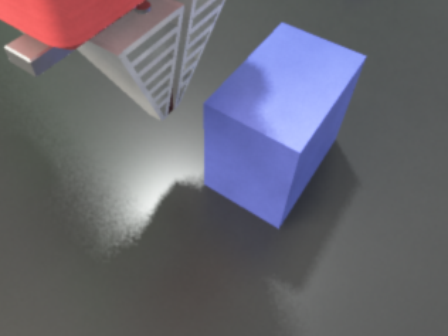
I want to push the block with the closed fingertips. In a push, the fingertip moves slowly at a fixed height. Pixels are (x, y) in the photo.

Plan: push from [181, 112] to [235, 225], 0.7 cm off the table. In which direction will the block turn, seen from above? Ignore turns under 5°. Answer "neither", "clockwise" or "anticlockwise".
anticlockwise
